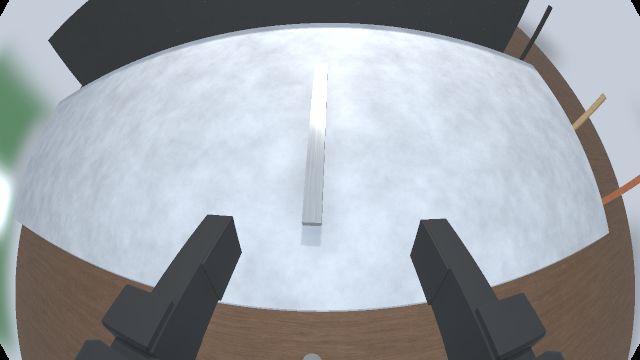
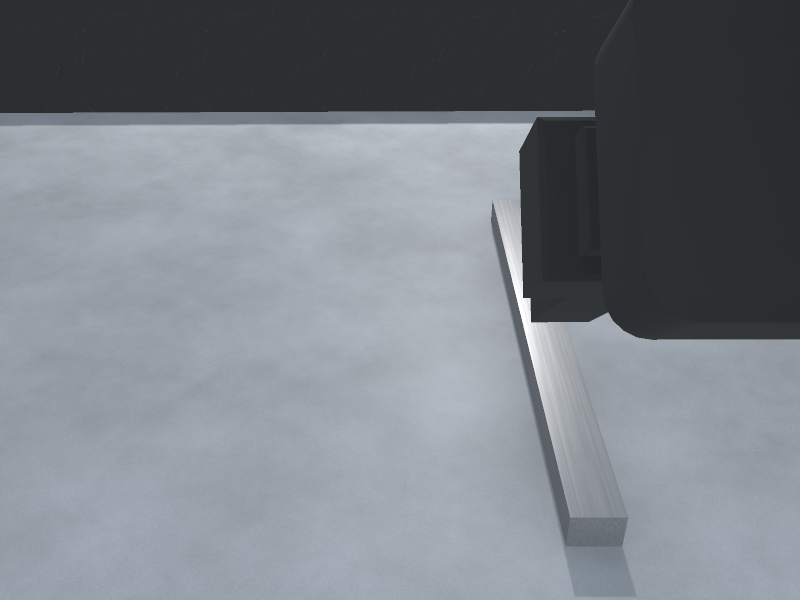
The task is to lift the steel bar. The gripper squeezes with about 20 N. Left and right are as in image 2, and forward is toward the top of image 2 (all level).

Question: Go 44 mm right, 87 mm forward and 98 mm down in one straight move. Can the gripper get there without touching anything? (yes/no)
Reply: yes
